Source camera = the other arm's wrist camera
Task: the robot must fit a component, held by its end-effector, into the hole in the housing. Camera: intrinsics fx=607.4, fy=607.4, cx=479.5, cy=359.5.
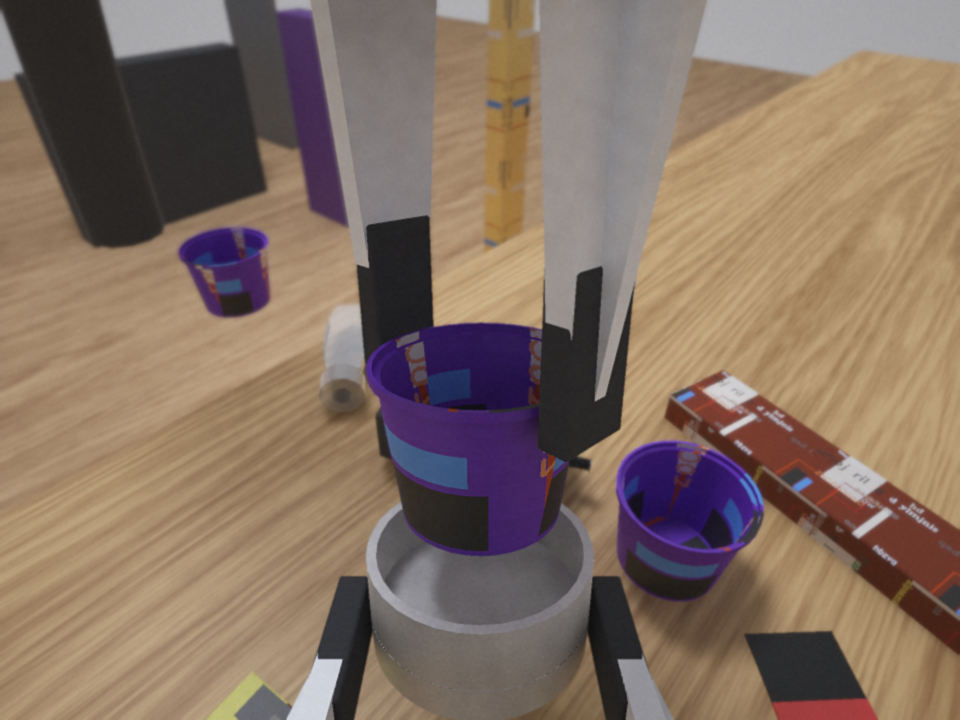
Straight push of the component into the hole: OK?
Yes. It's lined up and straight, so push it straight in.
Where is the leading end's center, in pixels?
[481, 502]
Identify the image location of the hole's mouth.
[480, 544]
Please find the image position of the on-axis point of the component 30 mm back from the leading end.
[480, 382]
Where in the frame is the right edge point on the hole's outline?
[582, 544]
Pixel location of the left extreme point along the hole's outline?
[377, 543]
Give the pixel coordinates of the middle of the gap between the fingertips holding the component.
[477, 393]
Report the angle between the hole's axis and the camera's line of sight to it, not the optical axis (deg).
50°
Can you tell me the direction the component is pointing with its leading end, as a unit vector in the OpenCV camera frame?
[0.01, 0.92, 0.39]
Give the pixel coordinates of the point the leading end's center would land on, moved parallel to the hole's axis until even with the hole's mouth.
[481, 534]
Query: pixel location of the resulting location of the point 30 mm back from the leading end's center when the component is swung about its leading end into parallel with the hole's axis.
[481, 382]
